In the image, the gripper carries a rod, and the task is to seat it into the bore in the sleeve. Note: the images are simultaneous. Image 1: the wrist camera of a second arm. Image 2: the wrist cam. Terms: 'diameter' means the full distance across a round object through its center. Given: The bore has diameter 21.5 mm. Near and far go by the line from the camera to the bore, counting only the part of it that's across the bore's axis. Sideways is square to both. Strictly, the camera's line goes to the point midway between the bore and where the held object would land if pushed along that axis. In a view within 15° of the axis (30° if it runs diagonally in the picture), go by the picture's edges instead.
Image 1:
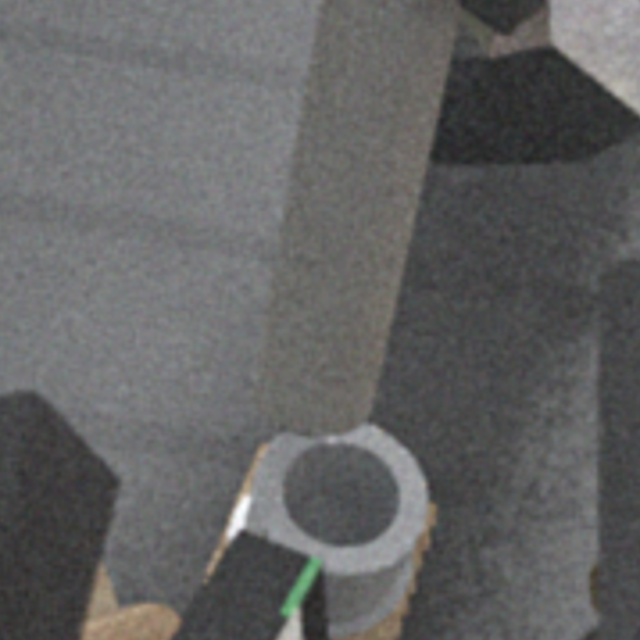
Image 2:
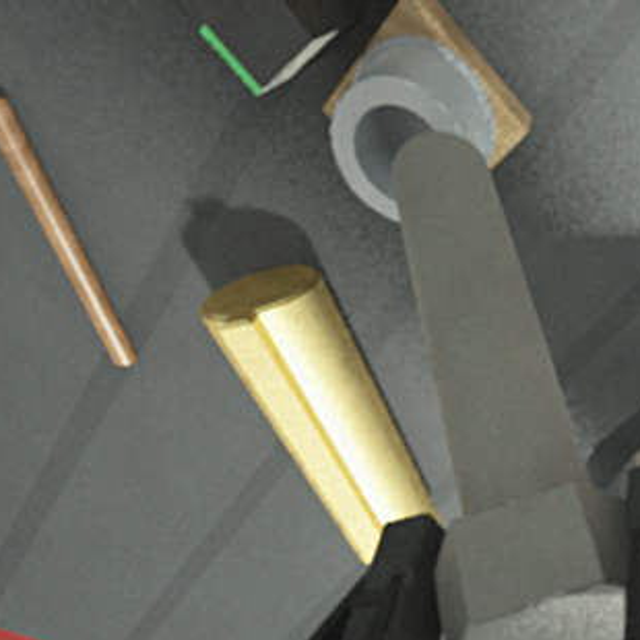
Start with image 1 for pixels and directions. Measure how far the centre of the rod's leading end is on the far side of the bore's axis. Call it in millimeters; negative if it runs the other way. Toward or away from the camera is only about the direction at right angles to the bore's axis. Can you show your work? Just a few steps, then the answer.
Image 1: leading end at [310, 409], bore at [341, 493]
Image 2: leading end at [440, 174], bore at [401, 157]
Let g be the gap along the axis, d the offset away from image 1's camera, and s the offset to the right in image 1
s ≈ -9.7 mm
In image 1 it looks 12.1 mm out along the axis: 0.49 g + 0.87 d + 0.03 s = 12.1
In image 2 it looks 7.7 mm across the axis (right is positive): 1.0 d - 0.05 s = 7.7
Solving: g = 12.5 mm, d = 7.2 mm
Answer: 7.2

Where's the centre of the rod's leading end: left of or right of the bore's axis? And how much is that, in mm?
9.7 mm left

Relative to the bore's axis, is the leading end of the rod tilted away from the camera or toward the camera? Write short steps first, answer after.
Leading end at [310, 409]
50 mm back along its center line: [361, 153]
If it were straight, that would be at [361, 235]
The difference has a component of 94.9 px away from the camera
At about 5.0 px/mm, that's 94.9 / 5.0 = 19.0 mm
Its back end leans asin(19.0 / 50) = 22° that way, so its leading end points toward the camera
Answer: toward
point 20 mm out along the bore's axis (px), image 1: [361, 437]
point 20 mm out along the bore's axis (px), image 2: [377, 195]
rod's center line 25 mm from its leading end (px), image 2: [461, 253]
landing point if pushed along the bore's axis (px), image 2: [452, 152]
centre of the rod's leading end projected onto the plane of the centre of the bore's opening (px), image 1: [300, 444]
